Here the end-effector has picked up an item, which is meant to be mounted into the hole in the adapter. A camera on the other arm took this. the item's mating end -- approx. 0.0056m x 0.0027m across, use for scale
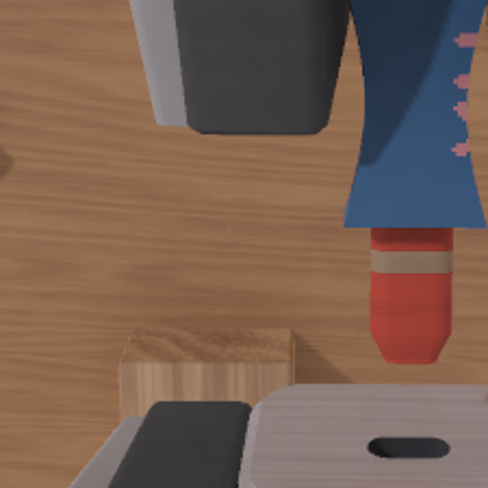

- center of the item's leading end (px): (410, 360)
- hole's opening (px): (408, 447)
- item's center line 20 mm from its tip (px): (414, 66)
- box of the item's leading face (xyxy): [384, 357, 436, 364]
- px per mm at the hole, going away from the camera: 7.4
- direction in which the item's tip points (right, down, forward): [0.00, 0.99, 0.12]
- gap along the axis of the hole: 7 mm
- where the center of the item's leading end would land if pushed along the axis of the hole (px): (408, 447)
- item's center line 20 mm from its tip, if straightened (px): (418, 72)
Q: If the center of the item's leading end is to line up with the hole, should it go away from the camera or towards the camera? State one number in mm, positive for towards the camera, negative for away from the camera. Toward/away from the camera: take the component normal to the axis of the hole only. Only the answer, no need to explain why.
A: 0
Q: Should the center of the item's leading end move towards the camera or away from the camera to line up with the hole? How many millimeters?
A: 0 mm
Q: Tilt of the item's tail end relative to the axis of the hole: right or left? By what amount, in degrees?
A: left, 1°
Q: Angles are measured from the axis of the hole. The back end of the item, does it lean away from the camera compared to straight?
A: Yes
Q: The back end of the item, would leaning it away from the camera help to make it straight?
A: No
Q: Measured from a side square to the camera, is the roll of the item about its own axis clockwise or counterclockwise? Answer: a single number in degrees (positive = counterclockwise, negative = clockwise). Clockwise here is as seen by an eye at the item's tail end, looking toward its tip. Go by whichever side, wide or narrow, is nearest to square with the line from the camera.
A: 3
